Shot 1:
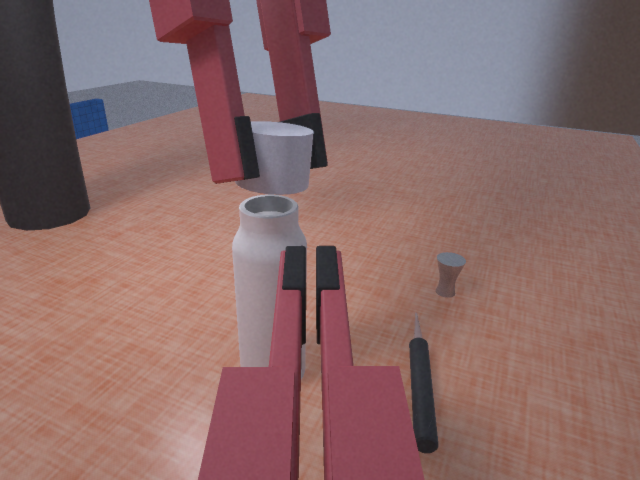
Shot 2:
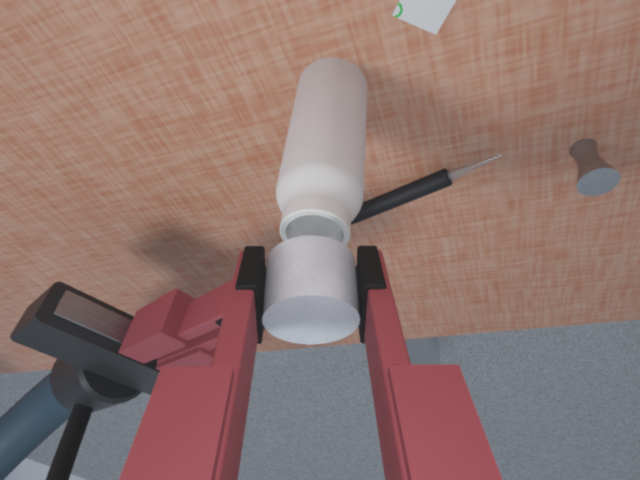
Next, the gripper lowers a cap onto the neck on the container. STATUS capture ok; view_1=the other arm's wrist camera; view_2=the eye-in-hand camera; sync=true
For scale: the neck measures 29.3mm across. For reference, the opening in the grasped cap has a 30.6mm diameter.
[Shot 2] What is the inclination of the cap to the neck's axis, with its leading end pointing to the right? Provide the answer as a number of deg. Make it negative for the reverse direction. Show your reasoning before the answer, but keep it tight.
Leading end at (311, 263)
20 mm back along its center line: (311, 306)
If it were straight, that would be at (305, 306)
The difference has a component of 5.4 px to the right
At about 2.7 px/mm, that's 5.4 / 2.7 = 2.0 mm
Its tail end leans asin(2.0 / 20) = 6° that way, so its leading end points to the left
Answer: -6
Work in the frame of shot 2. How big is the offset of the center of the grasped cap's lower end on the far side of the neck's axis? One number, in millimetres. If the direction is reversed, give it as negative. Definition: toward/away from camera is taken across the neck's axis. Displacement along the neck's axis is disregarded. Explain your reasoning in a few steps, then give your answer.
Shot 2: leading end at (311, 263), neck at (314, 234)
Shot 1: leading end at (272, 183), neck at (268, 205)
Let g be the gap along the axis, d the offset away from shot 2's camera, and s the offset to the right in shot 2
s ≈ 0.0 mm
In shot 2 it looks 11.5 mm out along the axis: 0.76 g + 0.64 d = 11.5
In shot 1 it looks 10.3 mm out along the axis: 0.92 g - 0.32 d + 0.22 s = 10.3
Solving: g = 12.3 mm, d = 3.3 mm
Answer: 3.3
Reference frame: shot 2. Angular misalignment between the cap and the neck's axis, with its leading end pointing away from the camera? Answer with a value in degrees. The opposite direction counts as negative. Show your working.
If it were straight, the cap would be seen about 54° from end-on
It's seen about 53° from end-on
Its tail end leans 54 - 53 = 1° nearer to the camera, so its leading end points further from the camera
Answer: 1
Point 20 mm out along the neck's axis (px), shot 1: (267, 166)
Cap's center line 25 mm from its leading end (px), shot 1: (275, 131)
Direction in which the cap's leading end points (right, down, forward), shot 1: [-0.10, 0.92, 0.39]
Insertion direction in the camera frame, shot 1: [-0.03, 0.89, 0.46]
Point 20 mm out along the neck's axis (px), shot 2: (309, 274)
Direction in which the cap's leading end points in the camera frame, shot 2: [-0.01, -0.77, 0.64]
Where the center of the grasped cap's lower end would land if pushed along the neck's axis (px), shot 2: (314, 239)
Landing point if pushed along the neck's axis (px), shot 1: (272, 207)
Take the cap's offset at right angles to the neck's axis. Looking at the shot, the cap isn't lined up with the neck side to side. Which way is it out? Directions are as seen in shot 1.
Right
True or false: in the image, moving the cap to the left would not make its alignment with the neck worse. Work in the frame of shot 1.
True
